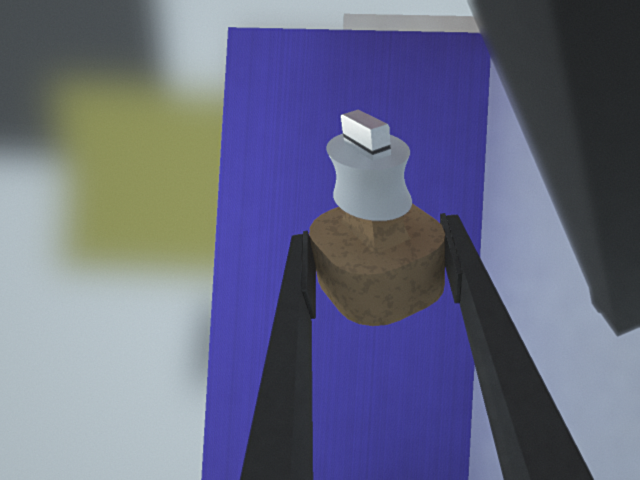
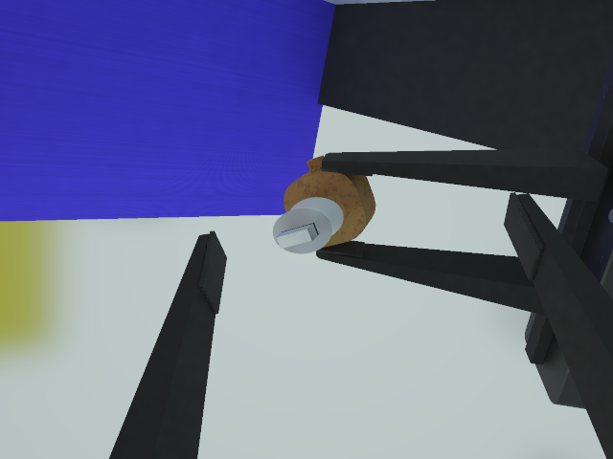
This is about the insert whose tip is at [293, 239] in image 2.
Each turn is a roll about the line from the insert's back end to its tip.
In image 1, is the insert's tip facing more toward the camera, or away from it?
Toward
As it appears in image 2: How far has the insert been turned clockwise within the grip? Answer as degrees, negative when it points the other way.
-27
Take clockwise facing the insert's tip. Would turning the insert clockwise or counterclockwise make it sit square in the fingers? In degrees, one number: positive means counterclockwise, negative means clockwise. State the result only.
-27
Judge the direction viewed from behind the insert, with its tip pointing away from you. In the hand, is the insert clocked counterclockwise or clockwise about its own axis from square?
Clockwise
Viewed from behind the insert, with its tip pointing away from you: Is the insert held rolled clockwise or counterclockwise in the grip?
Clockwise
